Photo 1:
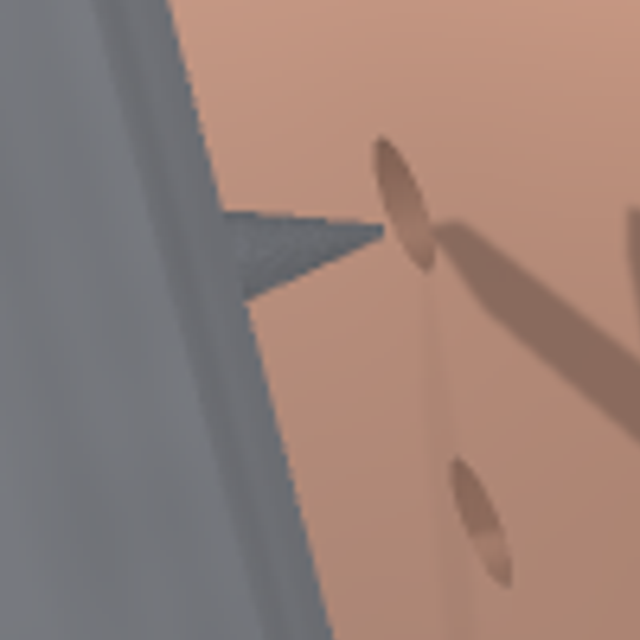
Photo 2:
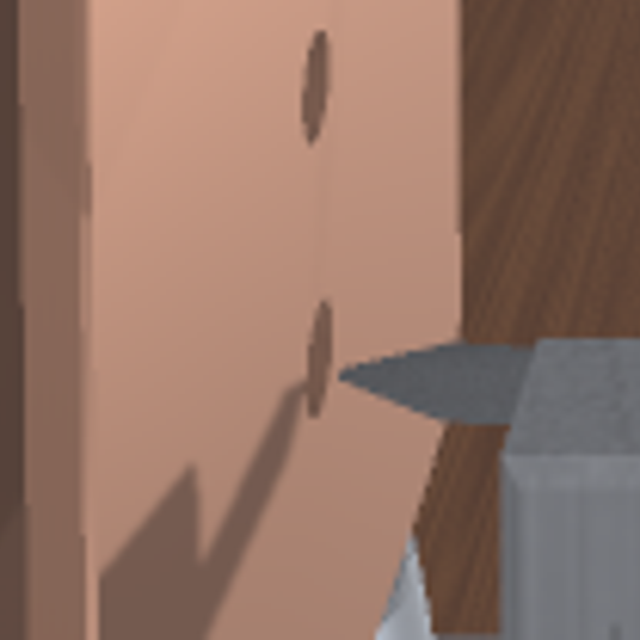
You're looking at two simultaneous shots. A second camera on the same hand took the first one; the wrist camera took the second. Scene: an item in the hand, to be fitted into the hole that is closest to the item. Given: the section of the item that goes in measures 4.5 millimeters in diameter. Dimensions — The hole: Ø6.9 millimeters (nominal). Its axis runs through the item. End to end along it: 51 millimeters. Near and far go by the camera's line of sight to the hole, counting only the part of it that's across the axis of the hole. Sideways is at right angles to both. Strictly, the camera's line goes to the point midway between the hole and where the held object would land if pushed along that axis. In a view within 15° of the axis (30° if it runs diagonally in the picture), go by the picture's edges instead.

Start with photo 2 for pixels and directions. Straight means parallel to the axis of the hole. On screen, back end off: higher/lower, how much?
Lower, 4°
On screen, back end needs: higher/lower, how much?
Higher, 4°
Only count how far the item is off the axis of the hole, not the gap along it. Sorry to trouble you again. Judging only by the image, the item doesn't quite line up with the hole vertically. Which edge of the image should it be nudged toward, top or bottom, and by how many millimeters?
Top, 1 mm
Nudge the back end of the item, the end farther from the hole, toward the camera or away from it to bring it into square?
Toward the camera
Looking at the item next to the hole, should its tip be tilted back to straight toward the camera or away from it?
Its tip should be tilted back away from the camera.
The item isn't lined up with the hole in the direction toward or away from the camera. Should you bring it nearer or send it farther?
Farther
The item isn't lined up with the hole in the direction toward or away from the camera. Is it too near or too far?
Too near
